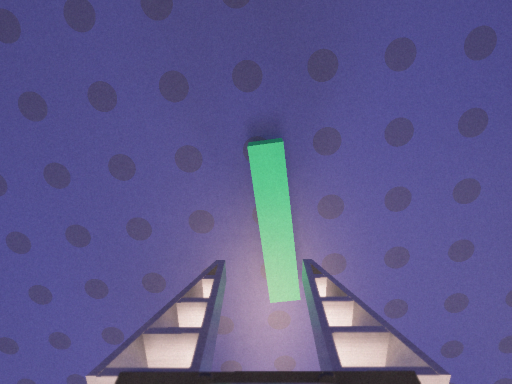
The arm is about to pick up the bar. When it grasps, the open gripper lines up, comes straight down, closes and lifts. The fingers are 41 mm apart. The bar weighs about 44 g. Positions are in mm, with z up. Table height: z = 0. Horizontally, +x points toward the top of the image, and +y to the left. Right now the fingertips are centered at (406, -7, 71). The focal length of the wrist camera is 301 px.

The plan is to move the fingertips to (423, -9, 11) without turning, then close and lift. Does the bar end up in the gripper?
Yes.

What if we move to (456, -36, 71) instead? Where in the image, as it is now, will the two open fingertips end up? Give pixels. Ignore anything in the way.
(281, 181) and (367, 179)

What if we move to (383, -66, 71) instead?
(331, 306) and (405, 305)

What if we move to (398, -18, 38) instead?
(248, 252) and (311, 251)

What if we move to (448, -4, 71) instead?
(216, 196) and (299, 195)

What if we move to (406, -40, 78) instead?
(288, 278) and (368, 277)

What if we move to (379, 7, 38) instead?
(210, 277) and (272, 276)

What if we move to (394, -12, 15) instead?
(241, 241) and (298, 241)
